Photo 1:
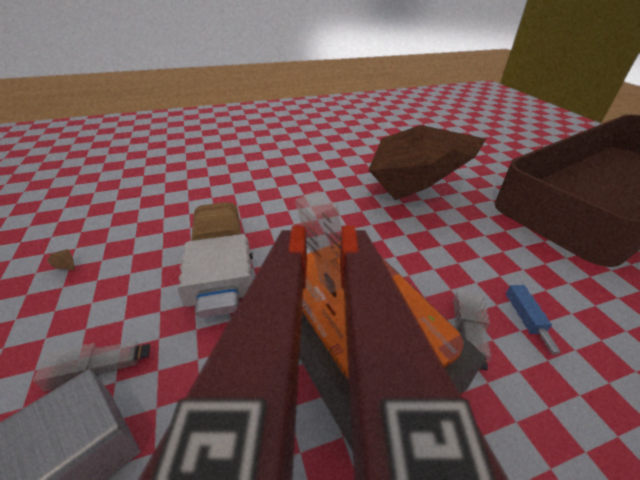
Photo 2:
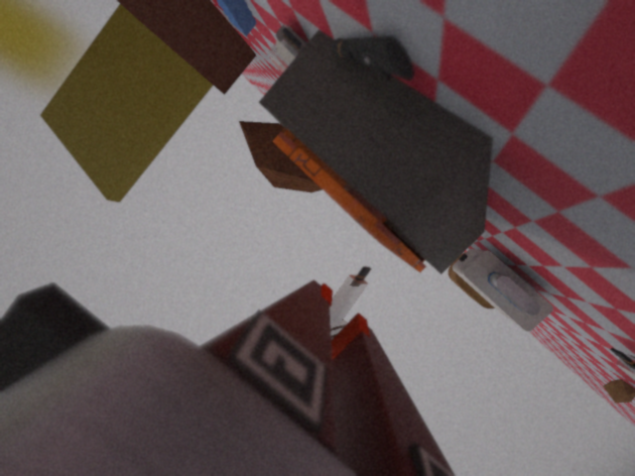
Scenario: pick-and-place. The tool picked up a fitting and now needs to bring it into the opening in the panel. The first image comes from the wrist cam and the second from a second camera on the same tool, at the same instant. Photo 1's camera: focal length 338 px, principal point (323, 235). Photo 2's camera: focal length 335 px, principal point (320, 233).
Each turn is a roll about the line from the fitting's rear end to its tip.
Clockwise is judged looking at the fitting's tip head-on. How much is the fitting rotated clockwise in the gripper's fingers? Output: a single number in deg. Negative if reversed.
29
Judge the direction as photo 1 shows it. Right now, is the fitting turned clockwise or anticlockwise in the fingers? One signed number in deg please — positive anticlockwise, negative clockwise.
29
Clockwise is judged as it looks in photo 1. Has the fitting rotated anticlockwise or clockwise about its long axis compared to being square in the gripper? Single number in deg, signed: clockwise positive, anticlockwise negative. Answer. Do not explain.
-29
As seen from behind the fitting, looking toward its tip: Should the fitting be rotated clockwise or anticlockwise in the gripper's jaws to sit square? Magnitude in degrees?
clockwise, 29°
